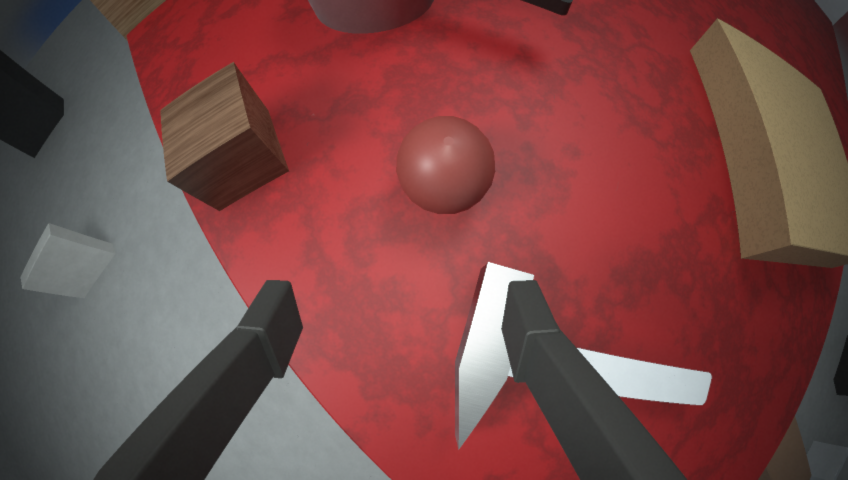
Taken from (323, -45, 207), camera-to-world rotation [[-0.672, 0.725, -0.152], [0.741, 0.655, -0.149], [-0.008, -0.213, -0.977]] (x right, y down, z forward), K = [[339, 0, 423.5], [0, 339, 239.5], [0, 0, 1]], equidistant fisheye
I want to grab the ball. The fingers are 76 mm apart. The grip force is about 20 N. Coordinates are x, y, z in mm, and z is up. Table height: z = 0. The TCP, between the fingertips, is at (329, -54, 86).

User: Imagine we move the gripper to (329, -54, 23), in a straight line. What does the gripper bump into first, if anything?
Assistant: The hammer

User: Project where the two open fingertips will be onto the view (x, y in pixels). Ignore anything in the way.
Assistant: (339, 308) and (478, 309)

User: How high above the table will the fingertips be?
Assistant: 23 mm

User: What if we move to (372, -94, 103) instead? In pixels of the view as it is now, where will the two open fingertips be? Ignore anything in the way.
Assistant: (154, 306) and (328, 321)

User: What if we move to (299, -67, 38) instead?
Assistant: (353, 249) and (500, 248)

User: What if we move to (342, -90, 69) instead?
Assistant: (242, 270) and (407, 272)

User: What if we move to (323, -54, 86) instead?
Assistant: (307, 295) and (513, 295)
